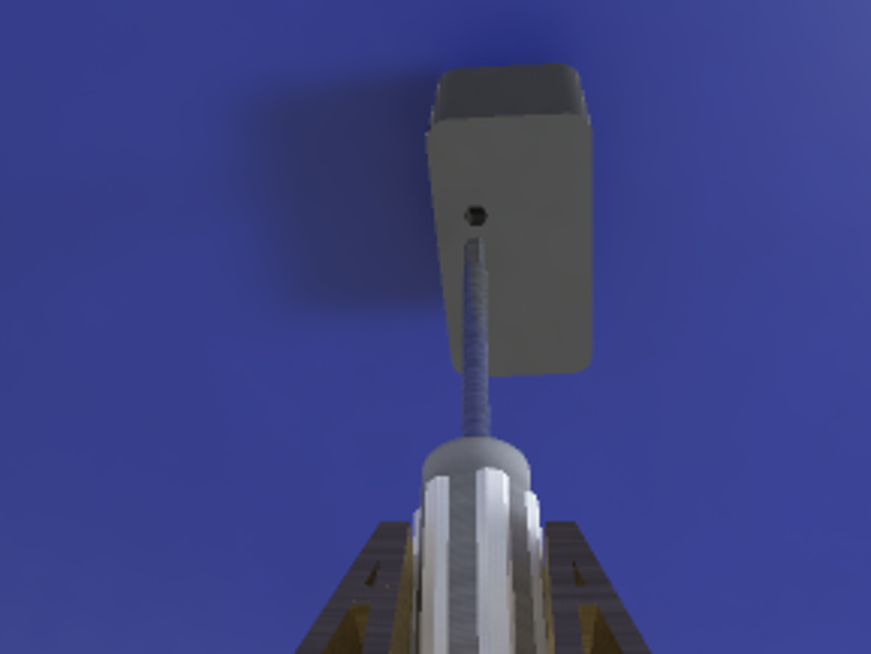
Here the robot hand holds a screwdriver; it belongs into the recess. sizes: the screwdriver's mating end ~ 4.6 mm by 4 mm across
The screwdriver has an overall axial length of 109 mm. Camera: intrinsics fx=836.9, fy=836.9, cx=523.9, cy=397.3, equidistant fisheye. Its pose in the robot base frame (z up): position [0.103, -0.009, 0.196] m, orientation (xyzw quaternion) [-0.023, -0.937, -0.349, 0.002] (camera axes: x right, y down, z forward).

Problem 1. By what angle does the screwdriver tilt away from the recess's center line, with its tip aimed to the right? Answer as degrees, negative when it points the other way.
-2
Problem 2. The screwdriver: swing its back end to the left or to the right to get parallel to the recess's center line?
Left
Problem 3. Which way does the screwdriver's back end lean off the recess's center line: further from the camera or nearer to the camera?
Further
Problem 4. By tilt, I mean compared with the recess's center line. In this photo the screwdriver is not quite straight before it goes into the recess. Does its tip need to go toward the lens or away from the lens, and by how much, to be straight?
Away from the lens, 2°
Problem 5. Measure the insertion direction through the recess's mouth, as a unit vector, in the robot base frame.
[0.00, 0.00, -1.00]
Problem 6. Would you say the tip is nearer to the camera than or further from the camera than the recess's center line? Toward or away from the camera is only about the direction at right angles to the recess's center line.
Further
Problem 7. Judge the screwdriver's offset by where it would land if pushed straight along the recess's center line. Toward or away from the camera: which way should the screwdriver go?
Toward the camera
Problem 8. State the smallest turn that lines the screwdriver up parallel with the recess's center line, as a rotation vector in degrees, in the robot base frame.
[2, 2, 0]
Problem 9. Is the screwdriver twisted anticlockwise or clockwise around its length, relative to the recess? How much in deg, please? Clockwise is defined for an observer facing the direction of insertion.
Can't tell exactly from this view: probably between 7° clockwise and 31° anticlockwise. A closer look or another angle would help.
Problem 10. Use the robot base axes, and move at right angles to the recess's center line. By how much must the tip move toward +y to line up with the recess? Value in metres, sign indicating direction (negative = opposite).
-0.0037
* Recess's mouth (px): (476, 216)
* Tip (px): (474, 244)
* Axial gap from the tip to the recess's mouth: 0.0061 m
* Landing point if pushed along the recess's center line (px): (475, 230)
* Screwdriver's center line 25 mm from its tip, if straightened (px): (470, 311)
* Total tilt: 3°
